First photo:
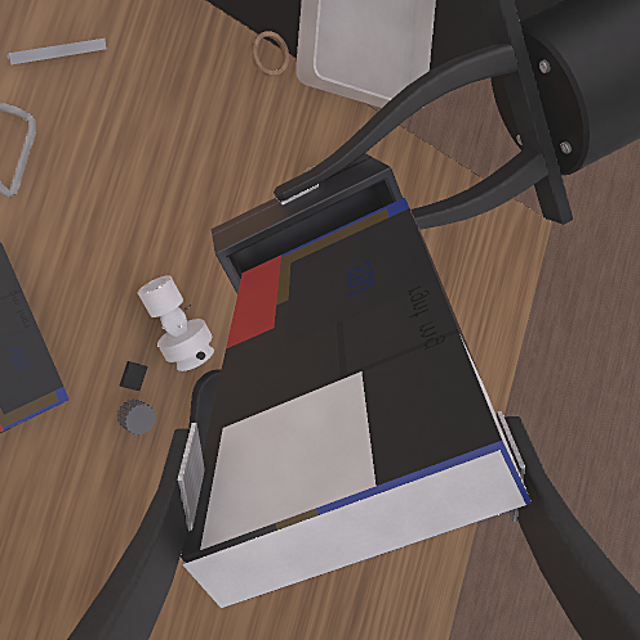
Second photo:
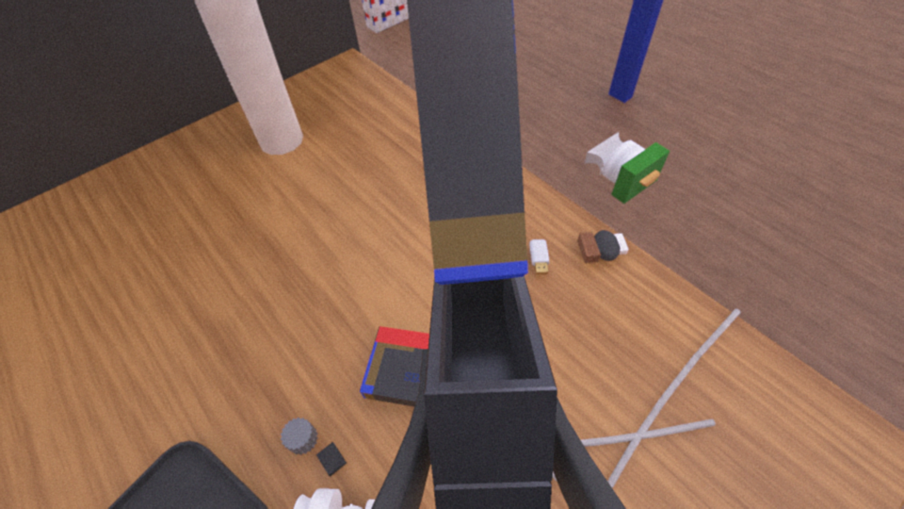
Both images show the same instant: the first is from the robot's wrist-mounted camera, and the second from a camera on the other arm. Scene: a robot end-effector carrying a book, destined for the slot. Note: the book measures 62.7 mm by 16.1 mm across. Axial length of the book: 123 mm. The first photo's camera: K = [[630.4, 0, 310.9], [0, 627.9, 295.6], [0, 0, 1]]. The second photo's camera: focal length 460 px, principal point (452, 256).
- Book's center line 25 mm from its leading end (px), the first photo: (333, 286)
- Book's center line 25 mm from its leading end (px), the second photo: (460, 138)
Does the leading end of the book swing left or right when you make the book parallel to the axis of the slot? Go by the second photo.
Left
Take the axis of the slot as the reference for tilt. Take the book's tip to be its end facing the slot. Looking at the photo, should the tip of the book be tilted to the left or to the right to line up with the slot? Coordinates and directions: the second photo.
To the left.
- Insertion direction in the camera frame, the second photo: [0.05, 0.90, 0.43]
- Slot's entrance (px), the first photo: (316, 239)
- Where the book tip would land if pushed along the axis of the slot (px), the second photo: (471, 297)
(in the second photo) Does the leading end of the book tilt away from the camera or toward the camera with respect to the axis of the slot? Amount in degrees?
12.5° toward
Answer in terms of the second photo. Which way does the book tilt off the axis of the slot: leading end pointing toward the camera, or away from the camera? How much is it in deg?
12.5° toward
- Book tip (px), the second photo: (469, 246)
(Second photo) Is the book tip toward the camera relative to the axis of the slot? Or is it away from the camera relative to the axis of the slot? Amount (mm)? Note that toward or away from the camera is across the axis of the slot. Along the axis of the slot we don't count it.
1.6 mm toward
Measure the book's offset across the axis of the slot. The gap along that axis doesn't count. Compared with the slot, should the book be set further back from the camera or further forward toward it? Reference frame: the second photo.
Further back
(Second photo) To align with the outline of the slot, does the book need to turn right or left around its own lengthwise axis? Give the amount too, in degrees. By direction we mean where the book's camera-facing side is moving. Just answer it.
3.3° left
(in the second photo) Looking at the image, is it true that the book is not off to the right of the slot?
Yes
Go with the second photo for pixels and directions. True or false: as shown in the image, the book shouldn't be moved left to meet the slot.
True
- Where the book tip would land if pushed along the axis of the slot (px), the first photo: (323, 243)
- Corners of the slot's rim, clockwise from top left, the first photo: (228, 257), (385, 180), (402, 221), (249, 296)
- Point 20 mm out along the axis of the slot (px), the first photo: (328, 255)
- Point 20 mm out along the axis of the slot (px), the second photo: (478, 219)
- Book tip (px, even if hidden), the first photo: (331, 254)
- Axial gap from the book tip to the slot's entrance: 14.0 mm
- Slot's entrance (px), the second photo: (480, 293)
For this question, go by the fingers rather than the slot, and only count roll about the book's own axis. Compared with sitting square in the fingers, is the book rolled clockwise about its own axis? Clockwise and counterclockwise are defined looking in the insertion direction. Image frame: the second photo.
No
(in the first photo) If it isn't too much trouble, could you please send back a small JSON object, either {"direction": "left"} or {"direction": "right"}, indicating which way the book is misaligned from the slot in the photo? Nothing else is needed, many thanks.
{"direction": "right"}
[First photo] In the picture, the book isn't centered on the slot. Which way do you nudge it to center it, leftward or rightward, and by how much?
Leftward, 2.4 mm
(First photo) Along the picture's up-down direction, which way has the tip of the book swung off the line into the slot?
Upward
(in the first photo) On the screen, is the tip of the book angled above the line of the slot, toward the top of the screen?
Yes
